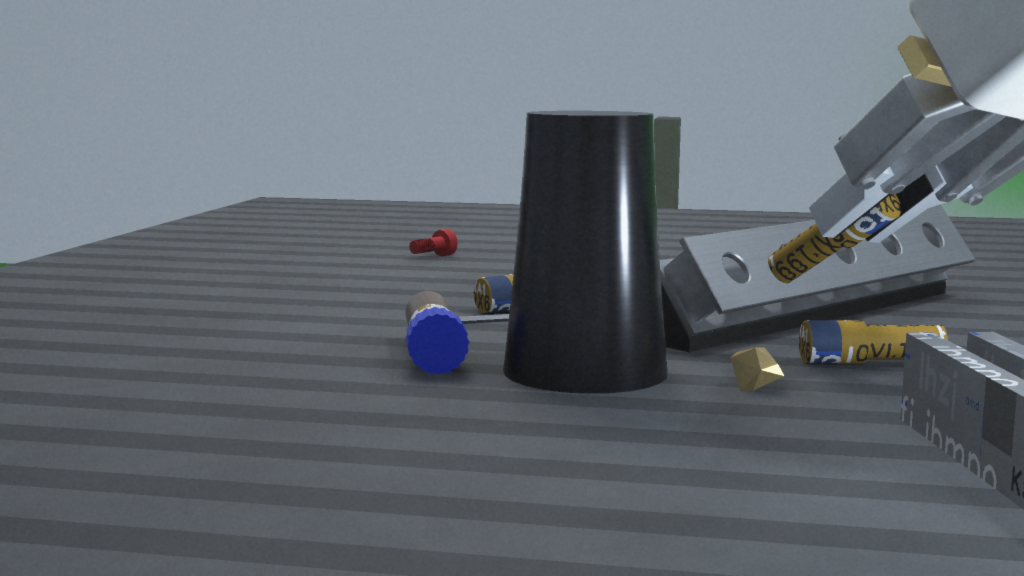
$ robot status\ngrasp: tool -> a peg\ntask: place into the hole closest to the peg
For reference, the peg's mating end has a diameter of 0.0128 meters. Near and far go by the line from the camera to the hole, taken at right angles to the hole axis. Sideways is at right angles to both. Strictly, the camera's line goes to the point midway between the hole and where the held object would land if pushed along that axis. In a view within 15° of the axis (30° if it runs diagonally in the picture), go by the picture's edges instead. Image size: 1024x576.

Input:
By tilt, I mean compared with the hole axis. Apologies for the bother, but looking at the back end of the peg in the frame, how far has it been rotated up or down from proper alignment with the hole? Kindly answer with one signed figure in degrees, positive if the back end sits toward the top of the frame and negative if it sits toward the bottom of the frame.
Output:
-3°
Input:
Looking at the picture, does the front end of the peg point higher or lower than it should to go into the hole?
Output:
higher
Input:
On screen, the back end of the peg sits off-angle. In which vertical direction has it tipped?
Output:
Down
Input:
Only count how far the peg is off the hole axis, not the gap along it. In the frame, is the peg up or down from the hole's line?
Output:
It's down from the line in the frame.
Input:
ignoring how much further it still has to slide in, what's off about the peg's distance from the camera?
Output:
it's too close
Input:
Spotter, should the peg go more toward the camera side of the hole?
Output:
No
